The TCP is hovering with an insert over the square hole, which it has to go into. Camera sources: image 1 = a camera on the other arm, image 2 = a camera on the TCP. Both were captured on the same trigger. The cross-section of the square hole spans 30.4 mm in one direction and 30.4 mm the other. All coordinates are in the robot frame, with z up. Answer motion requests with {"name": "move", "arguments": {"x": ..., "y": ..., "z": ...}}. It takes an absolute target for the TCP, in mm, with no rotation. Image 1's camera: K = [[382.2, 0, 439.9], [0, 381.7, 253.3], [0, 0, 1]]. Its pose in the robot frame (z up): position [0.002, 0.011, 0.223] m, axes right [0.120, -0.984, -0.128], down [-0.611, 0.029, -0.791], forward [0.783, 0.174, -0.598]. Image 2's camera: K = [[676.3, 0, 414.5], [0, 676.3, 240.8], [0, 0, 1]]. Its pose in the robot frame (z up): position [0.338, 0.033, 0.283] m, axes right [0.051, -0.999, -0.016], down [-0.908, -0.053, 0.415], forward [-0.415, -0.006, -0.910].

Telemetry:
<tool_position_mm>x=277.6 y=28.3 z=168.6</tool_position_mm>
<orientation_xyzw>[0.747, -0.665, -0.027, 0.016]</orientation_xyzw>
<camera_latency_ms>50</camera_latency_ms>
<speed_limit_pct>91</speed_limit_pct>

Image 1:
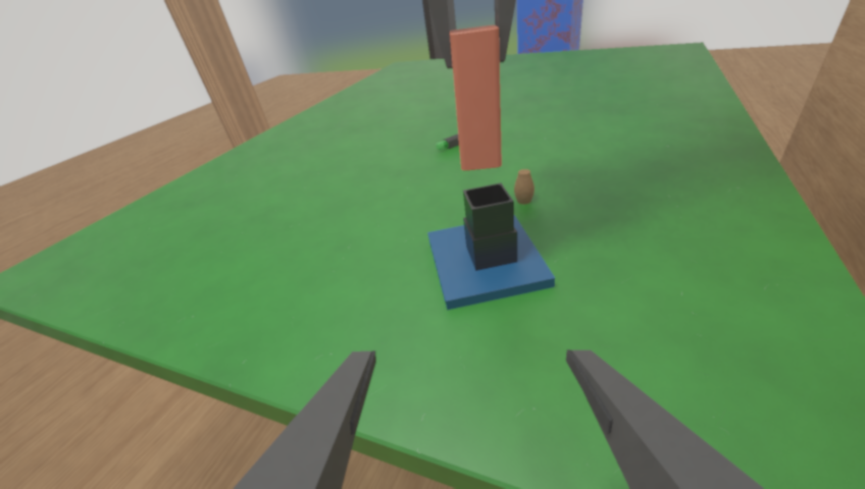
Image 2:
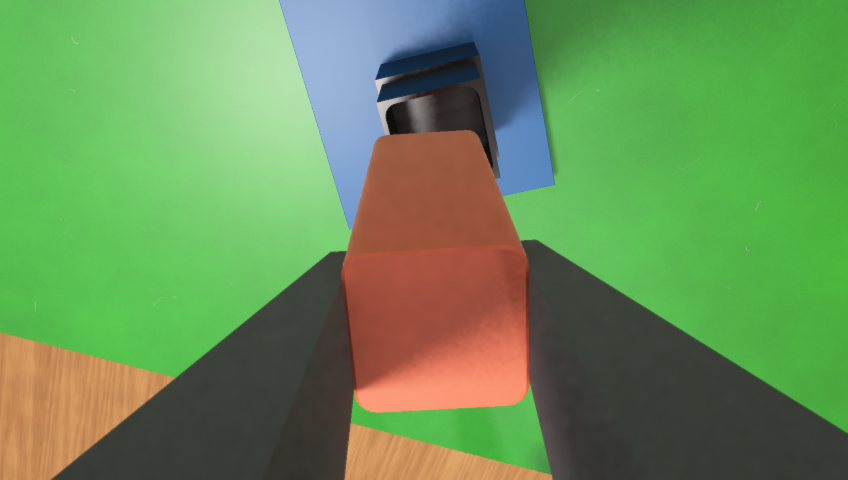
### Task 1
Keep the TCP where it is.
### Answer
{"name": "move", "arguments": {"x": 277.6, "y": 28.3, "z": 168.6}}

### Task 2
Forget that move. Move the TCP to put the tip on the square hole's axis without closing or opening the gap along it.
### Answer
{"name": "move", "arguments": {"x": 281.4, "y": 24.9, "z": 168.6}}

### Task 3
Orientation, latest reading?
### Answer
[0.747, -0.665, -0.027, 0.016]
